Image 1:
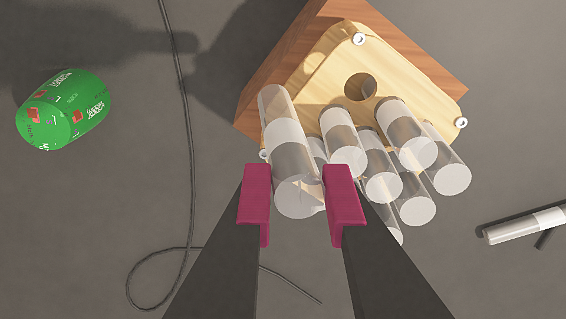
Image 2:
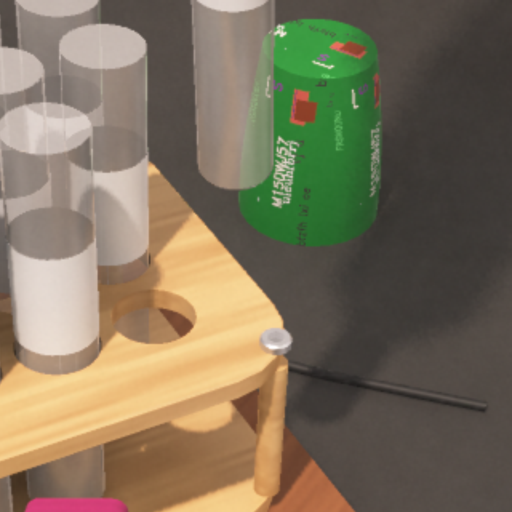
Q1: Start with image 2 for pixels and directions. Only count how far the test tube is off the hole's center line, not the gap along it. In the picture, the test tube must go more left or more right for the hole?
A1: More left
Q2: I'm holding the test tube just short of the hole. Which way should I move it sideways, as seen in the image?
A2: Left.
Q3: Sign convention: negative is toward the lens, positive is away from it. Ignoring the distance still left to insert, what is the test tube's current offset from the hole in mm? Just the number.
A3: 38
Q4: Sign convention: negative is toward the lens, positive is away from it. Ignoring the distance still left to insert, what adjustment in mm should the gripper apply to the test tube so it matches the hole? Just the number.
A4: -38
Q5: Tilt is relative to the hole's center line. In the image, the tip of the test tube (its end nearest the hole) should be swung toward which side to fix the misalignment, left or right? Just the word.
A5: left
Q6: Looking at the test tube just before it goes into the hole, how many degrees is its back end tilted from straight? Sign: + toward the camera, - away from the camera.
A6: +5.4°
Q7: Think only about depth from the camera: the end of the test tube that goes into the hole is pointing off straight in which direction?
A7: Away from the camera
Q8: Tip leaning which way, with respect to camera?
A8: Away from the camera.
